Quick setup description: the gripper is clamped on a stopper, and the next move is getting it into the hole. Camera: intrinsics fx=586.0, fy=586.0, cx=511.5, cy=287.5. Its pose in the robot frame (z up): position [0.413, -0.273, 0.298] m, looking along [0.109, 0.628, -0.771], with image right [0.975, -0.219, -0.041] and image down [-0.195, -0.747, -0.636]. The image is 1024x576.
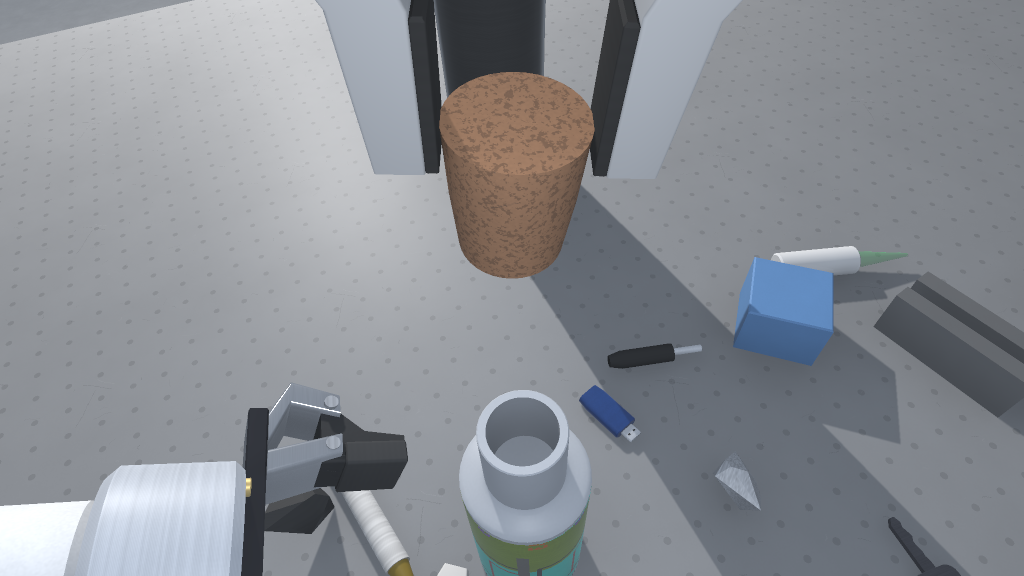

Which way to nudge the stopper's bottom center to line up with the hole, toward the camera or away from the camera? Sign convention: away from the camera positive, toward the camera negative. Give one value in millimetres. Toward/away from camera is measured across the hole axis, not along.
1.6
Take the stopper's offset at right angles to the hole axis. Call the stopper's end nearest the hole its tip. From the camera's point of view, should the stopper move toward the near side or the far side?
Toward the far side.
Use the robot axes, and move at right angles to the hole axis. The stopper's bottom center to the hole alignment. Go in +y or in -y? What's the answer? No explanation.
+y
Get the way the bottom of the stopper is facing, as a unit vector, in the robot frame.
[-0.06, 0.10, -0.99]
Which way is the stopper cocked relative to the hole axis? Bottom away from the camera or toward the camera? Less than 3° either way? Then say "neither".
Away
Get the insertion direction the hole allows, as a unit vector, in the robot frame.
[0.00, 0.00, -1.00]
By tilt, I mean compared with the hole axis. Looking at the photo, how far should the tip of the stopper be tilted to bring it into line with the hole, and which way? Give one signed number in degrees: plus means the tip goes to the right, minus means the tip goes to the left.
4.2°
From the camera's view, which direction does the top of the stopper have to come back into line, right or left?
Left
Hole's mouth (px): (522, 430)
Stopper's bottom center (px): (510, 236)
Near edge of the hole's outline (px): (524, 466)
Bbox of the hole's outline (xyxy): [485, 397, 559, 466]
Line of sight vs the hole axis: 25.9°
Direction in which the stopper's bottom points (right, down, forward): [-0.04, 0.57, 0.82]
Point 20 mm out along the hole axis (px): (520, 400)
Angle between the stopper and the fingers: 0.0°
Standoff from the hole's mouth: 90.8 mm
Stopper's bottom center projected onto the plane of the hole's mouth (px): (522, 435)
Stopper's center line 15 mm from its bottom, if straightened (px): (507, 178)
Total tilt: 6.5°
